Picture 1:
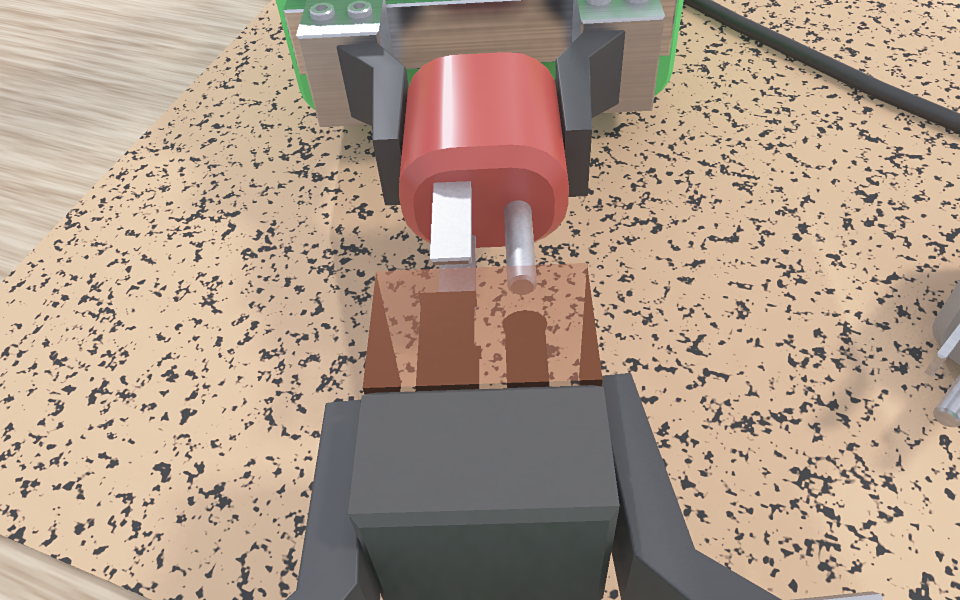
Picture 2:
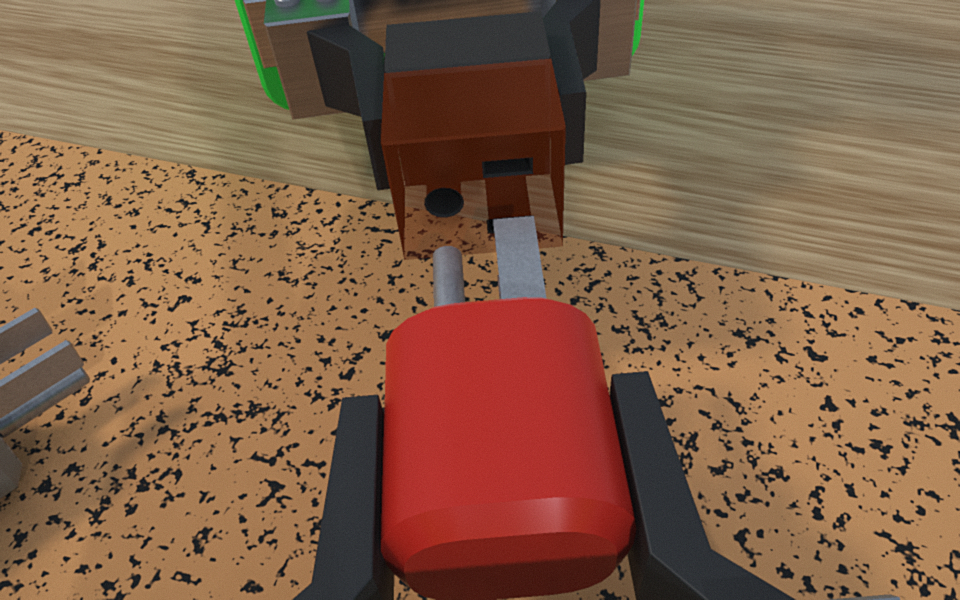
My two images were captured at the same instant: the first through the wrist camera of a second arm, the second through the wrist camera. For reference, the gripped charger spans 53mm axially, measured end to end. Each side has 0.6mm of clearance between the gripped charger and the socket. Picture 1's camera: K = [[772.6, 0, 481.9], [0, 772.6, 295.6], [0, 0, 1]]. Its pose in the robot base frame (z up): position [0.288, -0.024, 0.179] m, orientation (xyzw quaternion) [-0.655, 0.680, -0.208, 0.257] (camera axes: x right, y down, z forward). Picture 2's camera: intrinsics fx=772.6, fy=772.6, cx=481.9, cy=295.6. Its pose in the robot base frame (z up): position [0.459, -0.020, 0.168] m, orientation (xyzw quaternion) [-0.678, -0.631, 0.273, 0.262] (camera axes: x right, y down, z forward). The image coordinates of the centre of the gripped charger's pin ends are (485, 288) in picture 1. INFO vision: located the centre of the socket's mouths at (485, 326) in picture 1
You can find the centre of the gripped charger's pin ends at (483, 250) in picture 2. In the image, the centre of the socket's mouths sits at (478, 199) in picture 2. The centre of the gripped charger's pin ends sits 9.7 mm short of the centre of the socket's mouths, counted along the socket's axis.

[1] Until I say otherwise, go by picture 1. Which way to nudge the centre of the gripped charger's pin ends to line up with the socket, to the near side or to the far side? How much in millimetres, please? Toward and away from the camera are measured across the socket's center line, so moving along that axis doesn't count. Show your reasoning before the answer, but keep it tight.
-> Picture 1: leading end at (485, 288), socket at (485, 326)
Picture 2: leading end at (483, 250), socket at (478, 199)
Let g be the gap along the axis, d the offset away from picture 1's camera, and s the offset to the right in picture 1
s ≈ 0.1 mm
In picture 1 it looks 6.0 mm out along the axis: 0.78 g - 0.63 d = 6.0
In picture 2 it looks 8.3 mm out along the axis: 0.66 g + 0.75 d + 0.03 s = 8.3
Solving: g = 9.7 mm, d = 2.5 mm
=> near side, 2.5 mm
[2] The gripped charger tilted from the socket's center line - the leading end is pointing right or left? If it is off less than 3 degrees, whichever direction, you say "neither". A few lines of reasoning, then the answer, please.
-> Leading end at (485, 288)
50 mm back along its center line: (482, 106)
If it were straight, that would be at (483, 106)
The difference has a component of 0.9 px left
At about 4.91 px/mm, that's 0.9 / 4.91 = 0.2 mm
Its rear end leans asin(0.2 / 50) = 0° that way
=> neither
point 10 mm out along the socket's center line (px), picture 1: (485, 277)
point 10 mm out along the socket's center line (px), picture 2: (482, 241)
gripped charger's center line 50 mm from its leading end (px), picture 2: (509, 547)
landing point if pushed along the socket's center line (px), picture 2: (479, 210)
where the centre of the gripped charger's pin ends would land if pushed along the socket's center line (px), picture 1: (486, 336)
